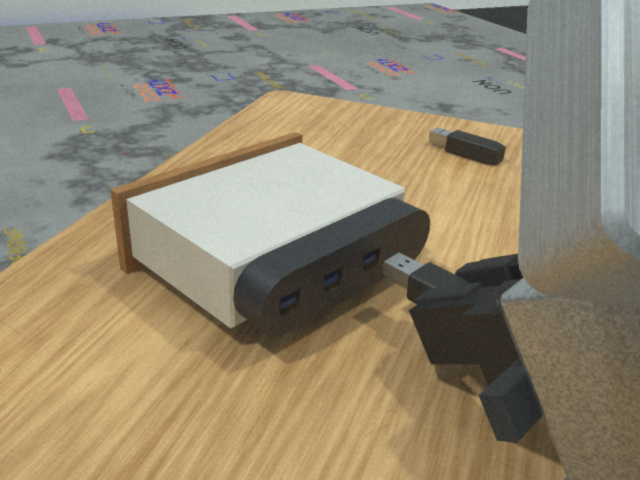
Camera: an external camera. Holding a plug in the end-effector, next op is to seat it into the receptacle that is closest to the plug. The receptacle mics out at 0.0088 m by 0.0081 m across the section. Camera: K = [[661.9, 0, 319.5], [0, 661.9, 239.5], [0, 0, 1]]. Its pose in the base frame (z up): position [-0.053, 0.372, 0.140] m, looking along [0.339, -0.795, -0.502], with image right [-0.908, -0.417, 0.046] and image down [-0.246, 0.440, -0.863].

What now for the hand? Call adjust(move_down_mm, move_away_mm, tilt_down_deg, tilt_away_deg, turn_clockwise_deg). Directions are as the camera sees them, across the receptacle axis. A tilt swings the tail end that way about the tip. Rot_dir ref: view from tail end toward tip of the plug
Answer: adjust(1.8, -2.5, 0, 0, 3)
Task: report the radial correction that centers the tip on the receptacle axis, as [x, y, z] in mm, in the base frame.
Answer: [1.1, 2.9, 0.1]
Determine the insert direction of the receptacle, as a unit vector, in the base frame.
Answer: [0.94, -0.35, 0.00]
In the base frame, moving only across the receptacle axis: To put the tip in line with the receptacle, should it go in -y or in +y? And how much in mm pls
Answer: +y, 2.9 mm
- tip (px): [390, 265]
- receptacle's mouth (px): [371, 261]
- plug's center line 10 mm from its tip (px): [413, 277]
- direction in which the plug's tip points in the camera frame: [-0.71, -0.39, 0.59]
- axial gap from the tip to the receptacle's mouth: 6.1 mm
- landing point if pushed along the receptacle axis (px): [376, 258]
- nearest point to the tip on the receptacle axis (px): [384, 268]
